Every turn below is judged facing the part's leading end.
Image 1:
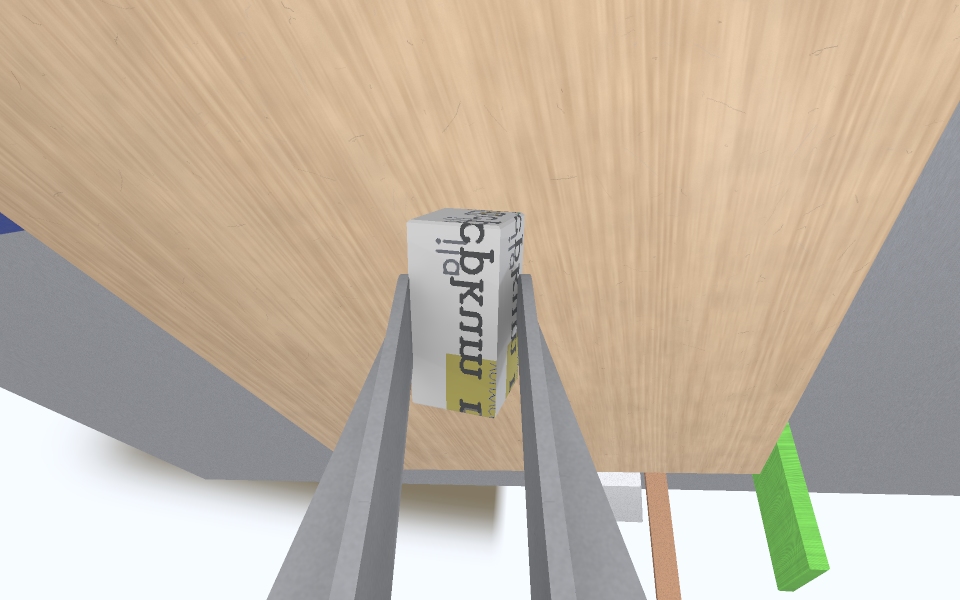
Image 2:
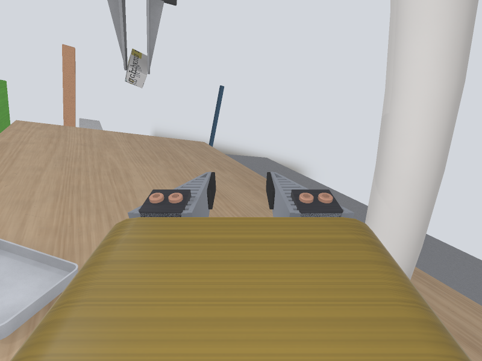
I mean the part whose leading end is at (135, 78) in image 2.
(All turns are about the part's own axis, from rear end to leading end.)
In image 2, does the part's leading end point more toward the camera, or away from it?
toward

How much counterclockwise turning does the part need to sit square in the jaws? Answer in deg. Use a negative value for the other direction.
18.4
